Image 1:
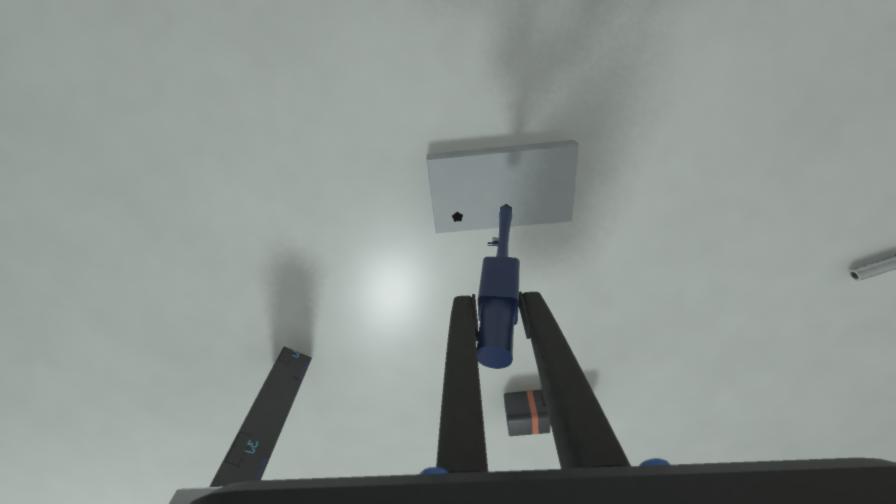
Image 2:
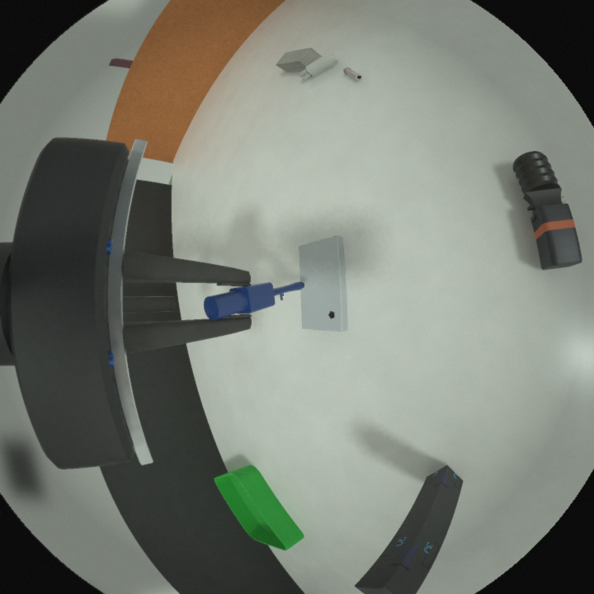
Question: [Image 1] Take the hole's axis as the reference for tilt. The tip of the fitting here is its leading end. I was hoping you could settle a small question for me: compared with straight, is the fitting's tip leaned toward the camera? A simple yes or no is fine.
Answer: Yes

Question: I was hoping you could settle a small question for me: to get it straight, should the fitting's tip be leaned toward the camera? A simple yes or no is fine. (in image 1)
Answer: No

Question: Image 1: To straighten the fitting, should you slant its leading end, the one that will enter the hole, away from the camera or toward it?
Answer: away

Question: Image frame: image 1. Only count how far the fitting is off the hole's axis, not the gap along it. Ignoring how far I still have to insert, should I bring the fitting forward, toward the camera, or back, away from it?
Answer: I should bring it back.

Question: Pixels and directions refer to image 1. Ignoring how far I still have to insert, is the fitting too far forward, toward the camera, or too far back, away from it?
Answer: It's too far forward.

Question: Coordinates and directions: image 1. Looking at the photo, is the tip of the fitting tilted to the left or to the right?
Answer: To the right.

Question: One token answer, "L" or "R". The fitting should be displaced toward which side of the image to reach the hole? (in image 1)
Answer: L

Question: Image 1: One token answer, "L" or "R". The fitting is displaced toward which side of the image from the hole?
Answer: R
